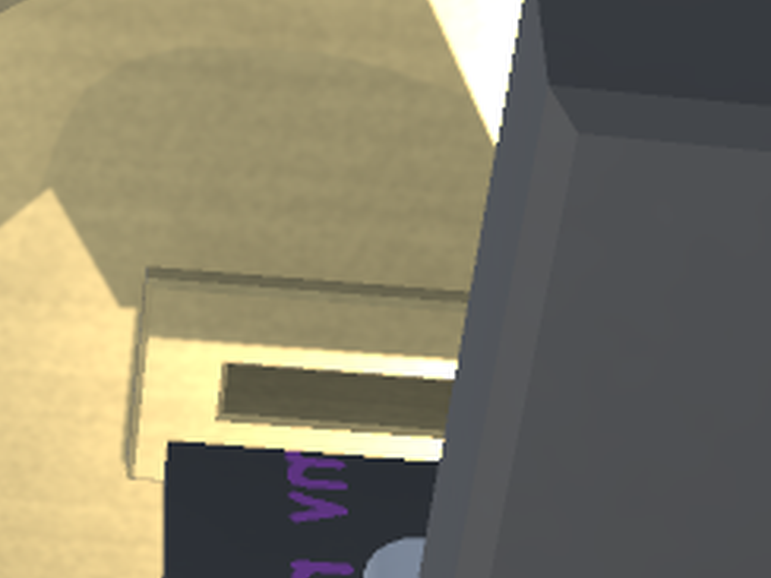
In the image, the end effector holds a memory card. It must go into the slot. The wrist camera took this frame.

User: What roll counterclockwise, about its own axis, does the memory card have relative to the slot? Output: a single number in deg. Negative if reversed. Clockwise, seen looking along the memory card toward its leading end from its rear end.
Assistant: 0
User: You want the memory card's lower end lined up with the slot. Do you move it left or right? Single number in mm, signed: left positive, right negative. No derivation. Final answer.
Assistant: -3.6
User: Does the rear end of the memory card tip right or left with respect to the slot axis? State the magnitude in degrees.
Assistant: 0°
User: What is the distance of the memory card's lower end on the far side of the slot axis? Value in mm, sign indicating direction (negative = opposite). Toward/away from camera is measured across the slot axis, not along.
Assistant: -1.0
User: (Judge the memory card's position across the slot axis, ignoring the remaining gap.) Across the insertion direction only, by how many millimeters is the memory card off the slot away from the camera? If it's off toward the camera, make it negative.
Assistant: -1.0 mm
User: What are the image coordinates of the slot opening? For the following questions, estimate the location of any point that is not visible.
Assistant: (454, 409)
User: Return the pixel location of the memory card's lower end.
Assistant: (392, 472)
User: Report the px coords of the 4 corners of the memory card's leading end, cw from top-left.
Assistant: (167, 437), (624, 474), (617, 507), (163, 471)
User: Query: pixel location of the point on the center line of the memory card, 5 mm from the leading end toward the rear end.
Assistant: (398, 526)
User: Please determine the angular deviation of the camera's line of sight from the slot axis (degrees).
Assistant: 33
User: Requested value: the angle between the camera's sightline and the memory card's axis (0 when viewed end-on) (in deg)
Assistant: 34
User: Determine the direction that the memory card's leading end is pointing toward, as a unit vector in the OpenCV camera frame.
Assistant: [0.06, -0.60, 0.80]
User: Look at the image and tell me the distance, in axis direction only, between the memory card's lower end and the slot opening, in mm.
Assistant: 6.9
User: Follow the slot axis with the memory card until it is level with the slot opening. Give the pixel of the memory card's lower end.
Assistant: (385, 402)
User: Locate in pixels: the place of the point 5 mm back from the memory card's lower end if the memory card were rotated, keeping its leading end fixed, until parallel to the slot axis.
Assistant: (398, 526)
